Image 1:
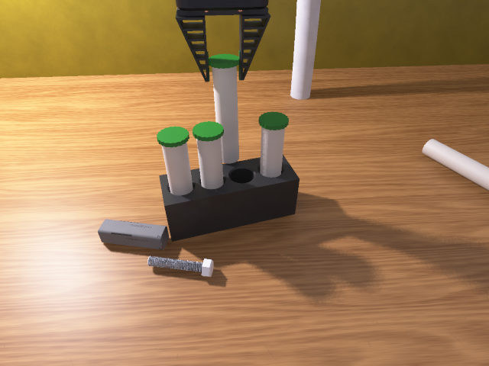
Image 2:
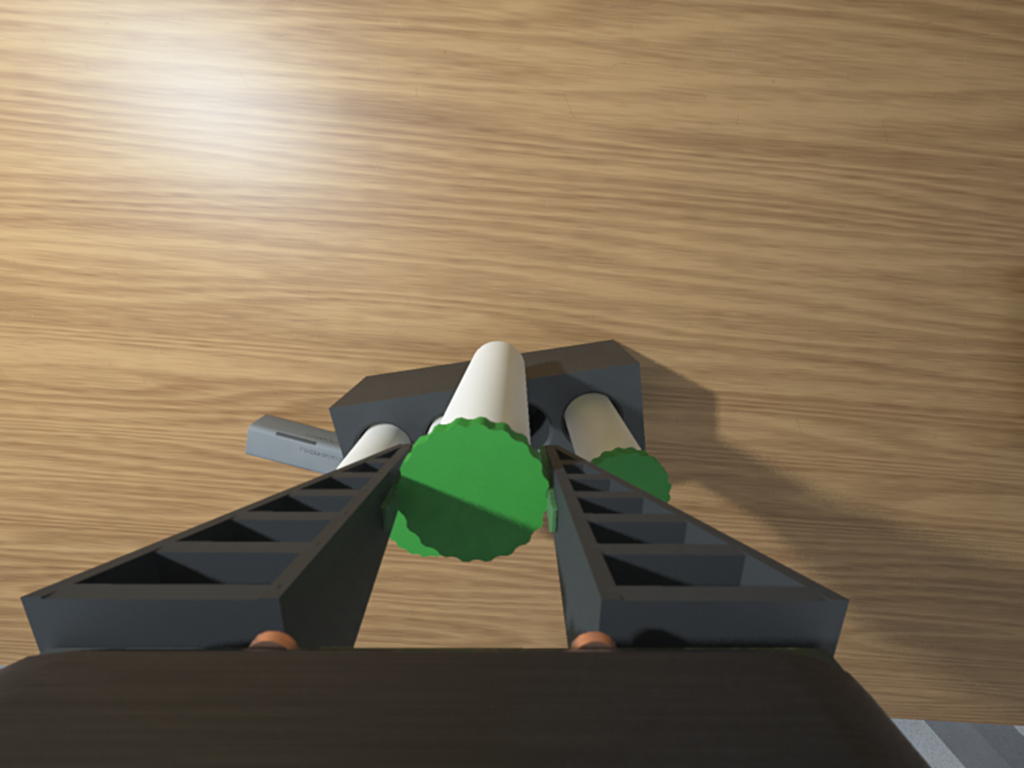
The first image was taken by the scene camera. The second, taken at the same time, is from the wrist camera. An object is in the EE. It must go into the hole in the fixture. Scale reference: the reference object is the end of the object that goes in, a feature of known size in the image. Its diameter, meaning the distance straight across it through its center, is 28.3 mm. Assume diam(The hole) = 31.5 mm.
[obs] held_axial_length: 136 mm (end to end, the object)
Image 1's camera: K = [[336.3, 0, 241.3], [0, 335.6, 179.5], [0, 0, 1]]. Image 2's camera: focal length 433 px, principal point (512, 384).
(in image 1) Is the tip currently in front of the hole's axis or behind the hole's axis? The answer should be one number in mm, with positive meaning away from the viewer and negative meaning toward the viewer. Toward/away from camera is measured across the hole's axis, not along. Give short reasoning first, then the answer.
Image 1: tip at (229, 158), hole at (242, 174)
Image 2: tip at (498, 367), hole at (521, 431)
Let g be the gap along the axis, d the offset away from image 1's camera, and s the offset to the right in image 1
s ≈ -16.7 mm
In image 1 it looks 22.5 mm out along the axis: 0.78 g + 0.62 d + 0.02 s = 22.5
In image 2 it looks -34.4 mm out along the axis: 0.4 g - 0.91 d + 0.14 s = -34.4
Solving: g = 0.9 mm, d = 35.6 mm
So: 35.6

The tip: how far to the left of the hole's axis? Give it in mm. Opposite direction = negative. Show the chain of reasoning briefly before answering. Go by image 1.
Tip at (229, 158), hole at (242, 174)
Gap along the axis ≈ 0.7 mm
Pushed straight in, it lands at (229, 158)
Its miss has a component of 12.5 px to the left
Scale that way ≈ 0.75 px/mm
Offset = 12.5 / 0.75 = 16.7 mm
So: 16.7

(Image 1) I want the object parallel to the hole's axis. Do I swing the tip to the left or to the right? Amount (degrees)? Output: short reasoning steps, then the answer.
Tip at (229, 158)
50 mm back along its center line: (227, 126)
If it were straight, that would be at (227, 126)
The difference has a component of 0.5 px to the left
At about 0.78 px/mm, that's 0.5 / 0.78 = 0.6 mm
Its back end leans asin(0.6 / 50) = 1° that way, so its tip points to the right
So: 1° left

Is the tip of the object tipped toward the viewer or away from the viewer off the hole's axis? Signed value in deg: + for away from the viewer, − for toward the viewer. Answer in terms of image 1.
-2
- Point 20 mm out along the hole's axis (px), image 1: (241, 162)
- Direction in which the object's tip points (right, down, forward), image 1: [0.02, 0.80, 0.61]
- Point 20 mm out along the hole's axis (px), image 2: (522, 446)
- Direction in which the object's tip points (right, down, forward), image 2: [0.01, -0.26, 0.97]
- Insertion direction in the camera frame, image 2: [0.00, -0.30, 0.96]
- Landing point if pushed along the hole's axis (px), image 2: (498, 366)

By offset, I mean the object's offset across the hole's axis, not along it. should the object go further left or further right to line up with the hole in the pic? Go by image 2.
further right
